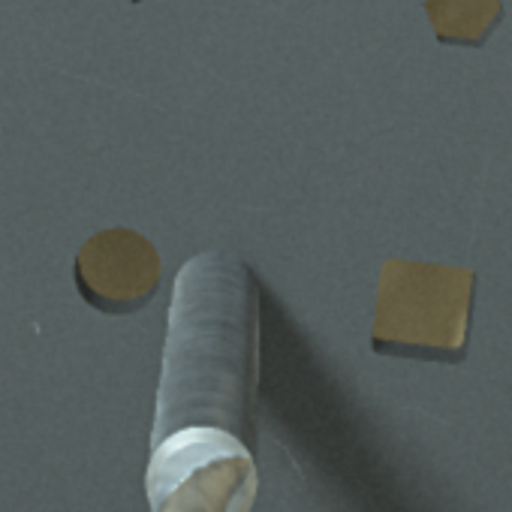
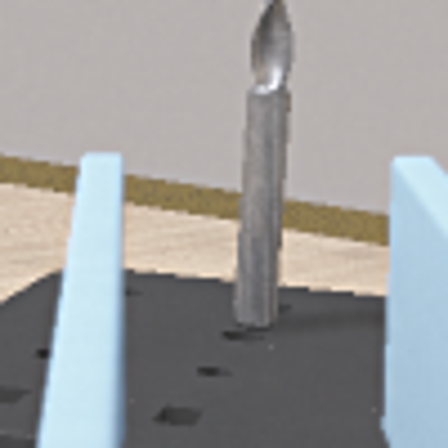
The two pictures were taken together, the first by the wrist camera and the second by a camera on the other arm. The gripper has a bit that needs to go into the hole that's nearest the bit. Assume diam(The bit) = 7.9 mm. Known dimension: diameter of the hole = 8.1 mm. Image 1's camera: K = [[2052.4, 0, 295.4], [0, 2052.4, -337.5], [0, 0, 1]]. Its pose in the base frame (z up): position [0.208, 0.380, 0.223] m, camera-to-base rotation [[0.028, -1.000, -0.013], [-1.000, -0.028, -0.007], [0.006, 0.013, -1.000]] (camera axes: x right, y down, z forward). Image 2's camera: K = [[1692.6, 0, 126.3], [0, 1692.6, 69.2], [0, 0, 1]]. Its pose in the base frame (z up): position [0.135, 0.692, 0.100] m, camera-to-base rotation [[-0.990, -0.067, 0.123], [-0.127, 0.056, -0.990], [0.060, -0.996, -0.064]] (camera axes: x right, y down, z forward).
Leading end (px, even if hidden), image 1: [216, 290]
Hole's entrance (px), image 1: [117, 271]
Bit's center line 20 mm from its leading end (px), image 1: [210, 367]
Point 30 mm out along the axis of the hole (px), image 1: [86, 391]
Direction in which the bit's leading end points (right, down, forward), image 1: [-0.01, -0.01, 1.00]
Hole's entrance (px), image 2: [243, 336]
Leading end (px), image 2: [254, 325]
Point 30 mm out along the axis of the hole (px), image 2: [254, 169]
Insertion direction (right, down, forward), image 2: [-0.06, 1.00, 0.06]
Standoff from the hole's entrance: 0 mm
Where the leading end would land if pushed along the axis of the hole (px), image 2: [254, 326]
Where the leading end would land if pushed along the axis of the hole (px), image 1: [216, 290]
